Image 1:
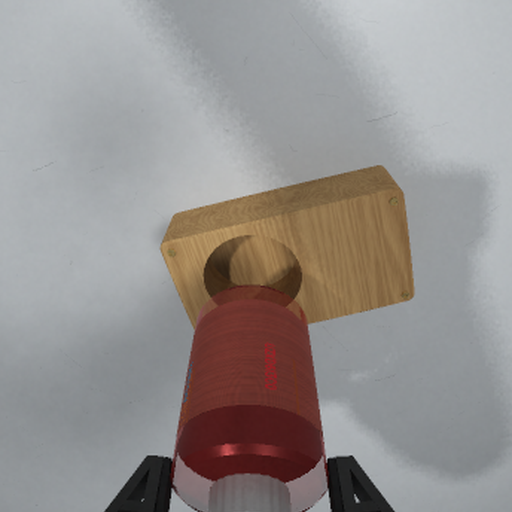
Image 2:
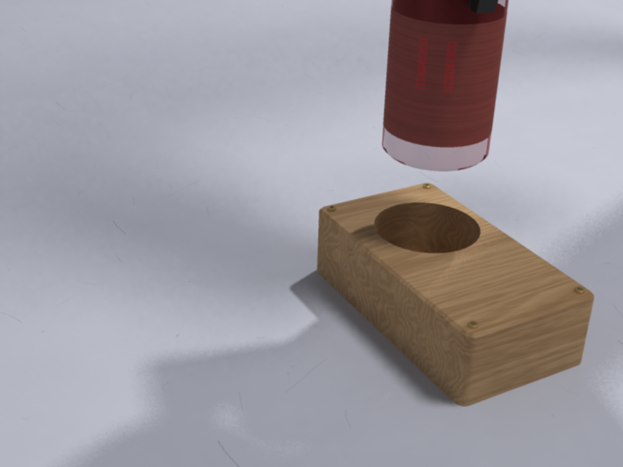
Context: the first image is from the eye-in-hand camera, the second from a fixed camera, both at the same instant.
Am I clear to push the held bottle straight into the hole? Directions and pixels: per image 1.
Yes. It's lined up and straight, so guide it straight in.
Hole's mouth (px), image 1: (252, 278)
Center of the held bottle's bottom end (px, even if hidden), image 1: (252, 327)
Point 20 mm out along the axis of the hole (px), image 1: (251, 303)
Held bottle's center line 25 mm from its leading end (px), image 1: (251, 370)
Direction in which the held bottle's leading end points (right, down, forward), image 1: [-0.03, -0.43, 0.90]
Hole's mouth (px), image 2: (427, 226)
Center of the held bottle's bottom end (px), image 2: (434, 150)
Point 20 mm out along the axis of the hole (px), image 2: (430, 186)
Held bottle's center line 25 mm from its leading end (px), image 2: (440, 95)
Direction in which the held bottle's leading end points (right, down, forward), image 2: [-0.03, 0.87, 0.49]
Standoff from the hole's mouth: 3.71 cm
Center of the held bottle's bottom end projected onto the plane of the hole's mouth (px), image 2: (427, 226)
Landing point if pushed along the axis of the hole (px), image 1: (253, 278)
